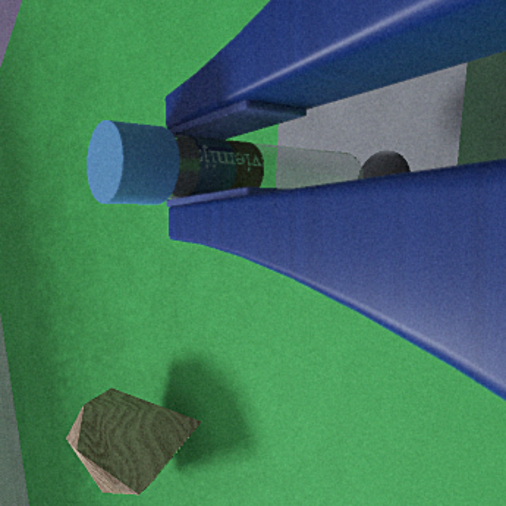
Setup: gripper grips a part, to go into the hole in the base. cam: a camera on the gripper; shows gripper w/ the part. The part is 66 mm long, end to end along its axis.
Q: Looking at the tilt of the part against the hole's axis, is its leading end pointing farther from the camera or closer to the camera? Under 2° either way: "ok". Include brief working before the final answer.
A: Leading end at [343, 178]
50 mm back along its center line: [177, 167]
If it were straight, that would be at [176, 168]
The difference has a component of 0.1 px closer to the camera
At about 2.81 px/mm, that's 0.1 / 2.81 = 0.0 mm
Its rear end leans asin(0.0 / 50) = 0° that way
Final answer: ok
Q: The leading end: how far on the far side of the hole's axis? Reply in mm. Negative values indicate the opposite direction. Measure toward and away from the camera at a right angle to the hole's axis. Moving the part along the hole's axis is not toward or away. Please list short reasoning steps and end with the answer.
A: Leading end at [343, 178], hole at [382, 180]
Gap along the axis ≈ 20.4 mm
Pushed straight in, it lands at [393, 181]
Its miss has a component of 11.2 px closer to the camera
Scale that way ≈ 3.36 px/mm
Offset = 11.2 / 3.36 = 3.3 mm
Final answer: -3.3
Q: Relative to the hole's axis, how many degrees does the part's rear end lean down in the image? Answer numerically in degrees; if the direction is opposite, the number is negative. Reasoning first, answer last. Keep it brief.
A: Leading end at [343, 178]
50 mm back along its center line: [177, 167]
If it were straight, that would be at [176, 168]
The difference has a component of 1.5 px up in the image
At about 5.14 px/mm, that's 1.5 / 5.14 = 0.3 mm
Its rear end leans asin(0.3 / 50) = 0° that way
Final answer: 0
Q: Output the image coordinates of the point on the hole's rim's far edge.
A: [357, 178]
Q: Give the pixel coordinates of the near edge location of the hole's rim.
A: [410, 181]
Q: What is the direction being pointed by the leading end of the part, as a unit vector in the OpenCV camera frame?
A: [0.86, -0.05, 0.50]
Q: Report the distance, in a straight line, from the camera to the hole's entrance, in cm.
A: 15.5 cm
